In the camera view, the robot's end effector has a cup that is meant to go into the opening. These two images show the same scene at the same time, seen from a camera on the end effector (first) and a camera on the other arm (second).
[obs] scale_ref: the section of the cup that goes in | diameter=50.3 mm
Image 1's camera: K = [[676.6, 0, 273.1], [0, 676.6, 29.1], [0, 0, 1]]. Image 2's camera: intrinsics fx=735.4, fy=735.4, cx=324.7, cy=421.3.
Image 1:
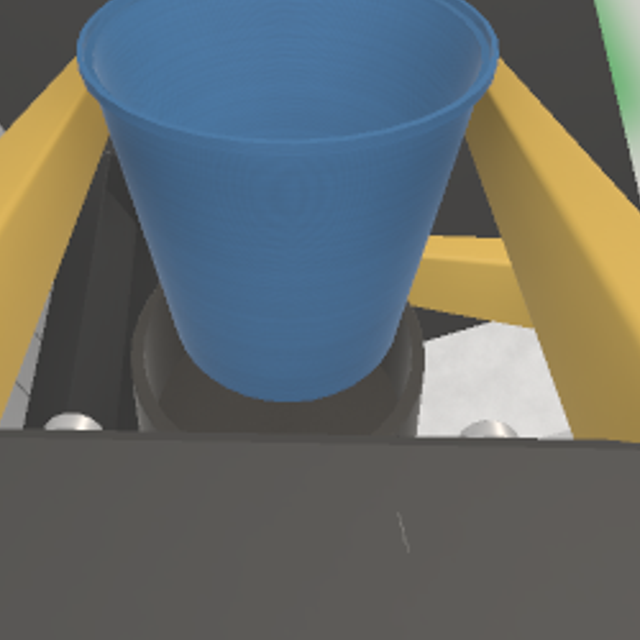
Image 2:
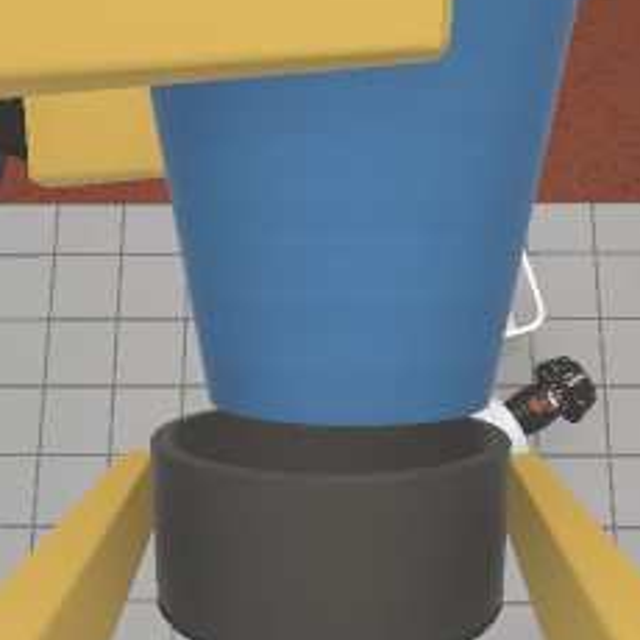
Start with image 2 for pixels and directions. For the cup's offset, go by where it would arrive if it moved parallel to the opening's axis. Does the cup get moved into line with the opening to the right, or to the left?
left
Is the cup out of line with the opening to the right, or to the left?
right
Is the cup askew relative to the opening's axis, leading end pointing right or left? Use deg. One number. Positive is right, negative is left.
0
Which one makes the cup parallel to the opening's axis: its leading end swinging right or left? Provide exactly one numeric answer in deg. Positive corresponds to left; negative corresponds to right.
0
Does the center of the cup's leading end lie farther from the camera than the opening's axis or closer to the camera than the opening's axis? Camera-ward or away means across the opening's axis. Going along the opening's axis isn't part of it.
Closer
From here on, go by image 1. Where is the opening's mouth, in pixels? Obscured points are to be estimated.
(277, 333)
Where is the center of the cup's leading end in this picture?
(286, 300)
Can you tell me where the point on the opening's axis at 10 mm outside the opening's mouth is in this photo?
(277, 301)
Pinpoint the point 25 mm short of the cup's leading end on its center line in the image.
(286, 213)
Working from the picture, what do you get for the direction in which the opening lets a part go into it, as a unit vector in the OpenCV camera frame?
[0.01, 0.90, 0.43]
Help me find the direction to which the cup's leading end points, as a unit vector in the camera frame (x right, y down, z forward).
[0.01, 0.90, 0.43]
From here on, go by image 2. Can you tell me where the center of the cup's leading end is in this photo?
(349, 397)
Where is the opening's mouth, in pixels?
(330, 430)
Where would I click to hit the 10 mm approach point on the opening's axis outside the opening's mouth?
(330, 377)
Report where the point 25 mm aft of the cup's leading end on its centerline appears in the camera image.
(350, 256)
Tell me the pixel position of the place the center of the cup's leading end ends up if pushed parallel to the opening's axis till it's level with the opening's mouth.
(348, 432)
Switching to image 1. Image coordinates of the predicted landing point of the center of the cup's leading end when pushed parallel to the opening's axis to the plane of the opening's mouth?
(286, 321)
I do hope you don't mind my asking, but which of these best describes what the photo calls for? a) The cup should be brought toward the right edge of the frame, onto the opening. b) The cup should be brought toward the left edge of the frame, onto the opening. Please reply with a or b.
b
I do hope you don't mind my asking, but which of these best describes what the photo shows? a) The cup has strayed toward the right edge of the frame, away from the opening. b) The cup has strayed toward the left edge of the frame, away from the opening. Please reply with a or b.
a
